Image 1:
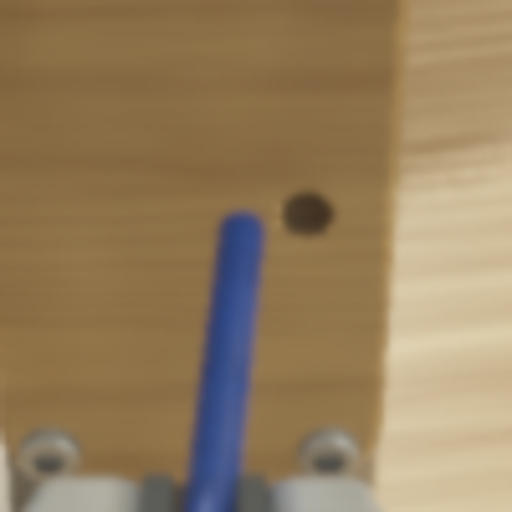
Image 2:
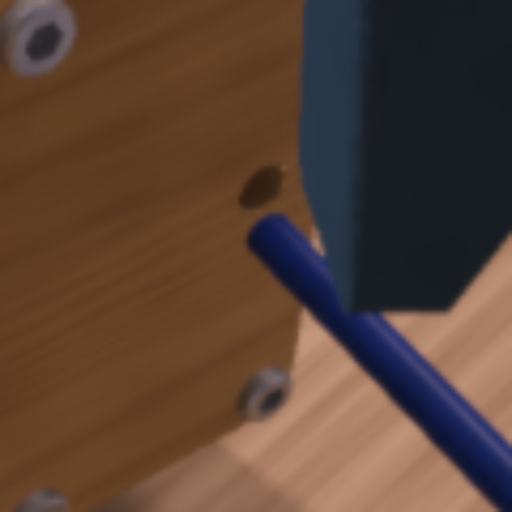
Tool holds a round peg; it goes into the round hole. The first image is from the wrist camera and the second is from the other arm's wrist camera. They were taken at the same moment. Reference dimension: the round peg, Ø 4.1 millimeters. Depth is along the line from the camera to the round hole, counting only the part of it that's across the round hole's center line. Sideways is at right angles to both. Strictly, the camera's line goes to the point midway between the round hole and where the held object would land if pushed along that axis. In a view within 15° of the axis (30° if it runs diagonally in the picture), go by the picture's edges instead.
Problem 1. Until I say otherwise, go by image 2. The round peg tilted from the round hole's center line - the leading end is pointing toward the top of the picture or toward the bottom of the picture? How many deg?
Up, 4°
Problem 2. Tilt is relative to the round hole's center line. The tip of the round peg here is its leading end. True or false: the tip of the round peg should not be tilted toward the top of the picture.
True
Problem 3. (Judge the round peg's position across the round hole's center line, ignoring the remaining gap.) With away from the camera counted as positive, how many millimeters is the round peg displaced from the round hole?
-7 mm
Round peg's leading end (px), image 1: (241, 230)
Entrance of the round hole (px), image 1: (307, 215)
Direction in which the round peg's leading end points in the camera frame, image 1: [0.08, -0.53, 0.85]
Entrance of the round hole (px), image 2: (262, 189)
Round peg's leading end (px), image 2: (266, 232)
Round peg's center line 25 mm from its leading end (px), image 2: (456, 428)
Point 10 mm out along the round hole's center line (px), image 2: (336, 252)
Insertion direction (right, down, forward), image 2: [-0.56, -0.57, 0.60]
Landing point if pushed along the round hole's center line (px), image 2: (210, 183)
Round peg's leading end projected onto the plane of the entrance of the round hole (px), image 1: (240, 182)
